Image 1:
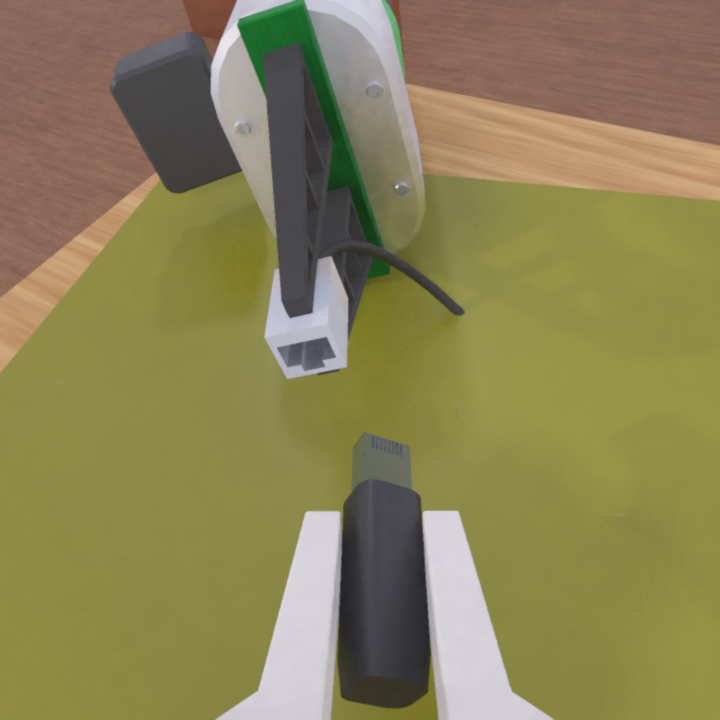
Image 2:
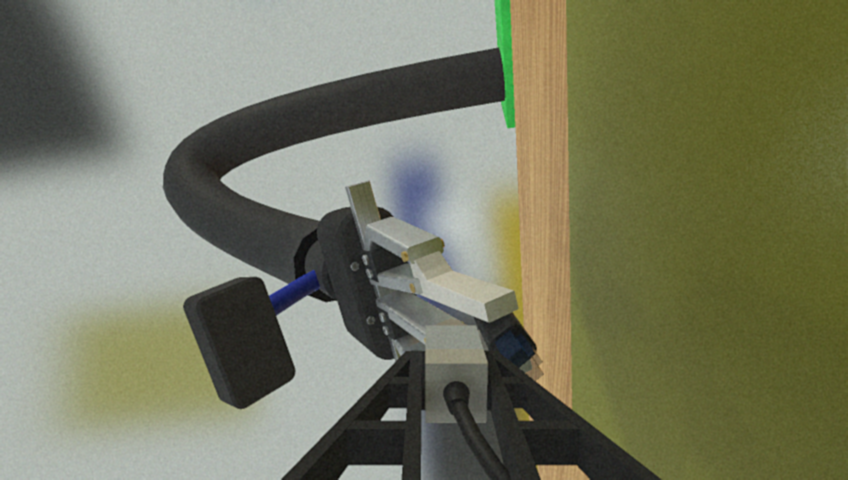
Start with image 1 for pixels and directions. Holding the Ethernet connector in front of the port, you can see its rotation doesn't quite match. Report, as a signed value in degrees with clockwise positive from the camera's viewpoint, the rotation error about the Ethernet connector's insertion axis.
+41 degrees
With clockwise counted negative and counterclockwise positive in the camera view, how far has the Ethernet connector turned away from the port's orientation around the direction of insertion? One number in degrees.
-41°
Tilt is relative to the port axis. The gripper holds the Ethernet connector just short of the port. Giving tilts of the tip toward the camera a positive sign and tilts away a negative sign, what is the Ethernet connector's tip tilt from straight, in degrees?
-3°
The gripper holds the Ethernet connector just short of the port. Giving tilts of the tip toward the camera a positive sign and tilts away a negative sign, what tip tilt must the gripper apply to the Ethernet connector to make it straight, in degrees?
+3°
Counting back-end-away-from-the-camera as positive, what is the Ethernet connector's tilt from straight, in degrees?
-3 degrees
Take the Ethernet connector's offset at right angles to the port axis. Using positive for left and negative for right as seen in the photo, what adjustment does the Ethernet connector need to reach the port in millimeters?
+17.5 mm
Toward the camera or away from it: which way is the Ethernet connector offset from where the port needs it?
Away
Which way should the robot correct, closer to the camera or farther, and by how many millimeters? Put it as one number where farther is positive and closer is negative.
-19.0 mm
